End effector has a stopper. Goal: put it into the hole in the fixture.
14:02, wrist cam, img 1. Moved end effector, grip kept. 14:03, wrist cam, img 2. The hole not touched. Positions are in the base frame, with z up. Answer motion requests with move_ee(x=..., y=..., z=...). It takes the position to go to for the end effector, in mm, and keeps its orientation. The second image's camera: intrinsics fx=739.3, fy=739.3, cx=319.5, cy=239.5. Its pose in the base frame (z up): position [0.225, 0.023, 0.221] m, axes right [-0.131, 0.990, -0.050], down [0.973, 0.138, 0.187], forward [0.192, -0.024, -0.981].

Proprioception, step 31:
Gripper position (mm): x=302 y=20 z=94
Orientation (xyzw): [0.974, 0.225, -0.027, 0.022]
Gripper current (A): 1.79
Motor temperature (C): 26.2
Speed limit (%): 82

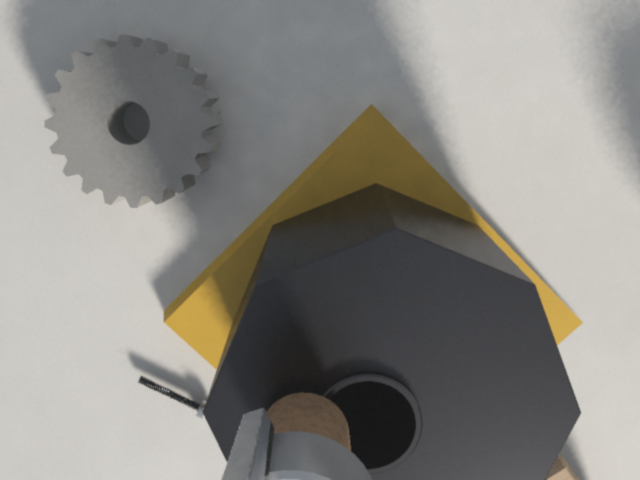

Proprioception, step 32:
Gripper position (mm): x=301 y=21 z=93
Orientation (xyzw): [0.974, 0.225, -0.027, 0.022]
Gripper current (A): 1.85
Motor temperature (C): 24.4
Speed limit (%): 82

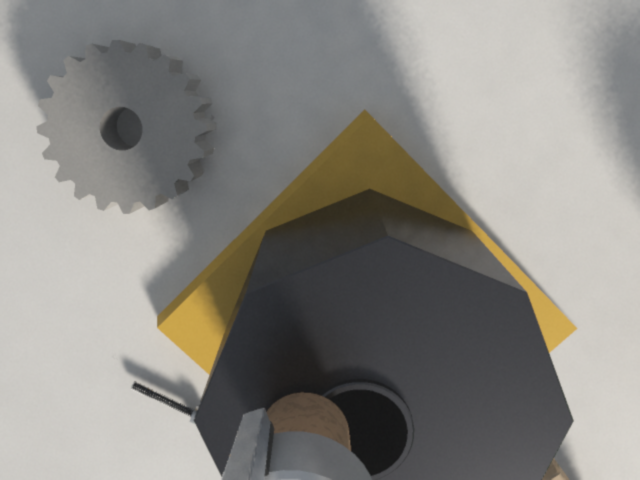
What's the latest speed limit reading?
82%
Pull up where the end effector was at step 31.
x=302 y=20 z=94
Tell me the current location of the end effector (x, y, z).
x=301 y=21 z=93
